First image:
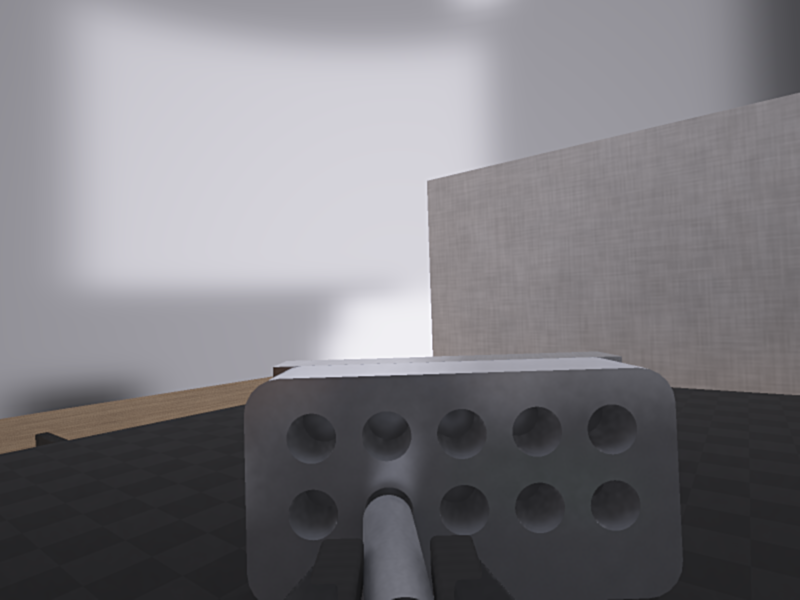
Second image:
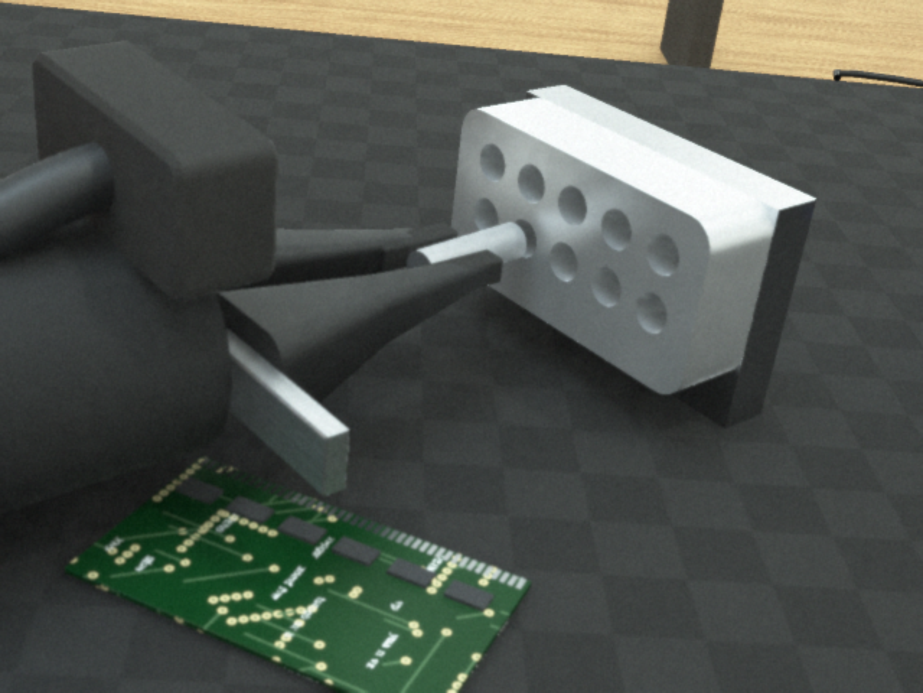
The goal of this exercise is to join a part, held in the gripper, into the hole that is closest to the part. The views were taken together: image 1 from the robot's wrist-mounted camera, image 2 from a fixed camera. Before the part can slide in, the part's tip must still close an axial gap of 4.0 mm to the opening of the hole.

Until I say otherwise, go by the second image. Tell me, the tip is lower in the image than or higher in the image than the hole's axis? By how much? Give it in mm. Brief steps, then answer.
Tip at [512, 240], hole at [523, 238]
Gap along the axis ≈ 4.0 mm
Pushed straight in, it lands at [523, 238]
Its miss has a component of 0.5 px up in the image
Scale that way ≈ 3.53 px/mm
Offset = 0.5 / 3.53 = 0.1 mm
=> 0.1 mm higher
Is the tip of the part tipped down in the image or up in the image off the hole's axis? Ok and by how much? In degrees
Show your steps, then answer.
Tip at [512, 240]
10 mm back along its center line: [487, 248]
If it were straight, that would be at [485, 247]
The difference has a component of 1.5 px down in the image
At about 3.61 px/mm, that's 1.5 / 3.61 = 0.4 mm
Its back end leans asin(0.4 / 10) = 2° that way, so its tip points up in the image
=> 2° up
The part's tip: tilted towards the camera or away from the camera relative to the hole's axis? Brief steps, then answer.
If it were straight, the part would be seen about 50° from end-on
It's seen about 46° from end-on
Its back end leans 50 - 46 = 4° towards the camera, so its tip points away from the camera
=> Away
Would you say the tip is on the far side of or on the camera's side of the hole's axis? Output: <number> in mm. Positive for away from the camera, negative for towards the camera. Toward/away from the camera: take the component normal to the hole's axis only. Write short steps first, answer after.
The second image: tip at [512, 240], hole at [523, 238]
The first image: tip at [387, 520], hole at [388, 512]
Let g be the gap along the axis, d the offset away from the second image's camera, and s the offset downward in the second image
s ≈ -0.1 mm
In the second image it looks 3.1 mm out along the axis: 0.76 g + 0.64 d = 3.1
In the first image it looks -0.1 mm across the axis (right is positive): -0.8 d + 0.6 s = -0.1
Solving: g = 4.0 mm, d = 0.1 mm
=> +0.1
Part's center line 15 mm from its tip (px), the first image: [392, 557]
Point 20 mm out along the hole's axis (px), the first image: [386, 561]
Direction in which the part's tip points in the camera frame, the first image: [-0.09, 0.04, 1.00]
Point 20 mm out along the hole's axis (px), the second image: [469, 252]
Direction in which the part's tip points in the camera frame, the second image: [0.71, -0.27, 0.65]
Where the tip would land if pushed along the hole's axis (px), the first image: [388, 512]
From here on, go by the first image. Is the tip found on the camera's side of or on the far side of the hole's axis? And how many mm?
0.1 mm to the camera's side
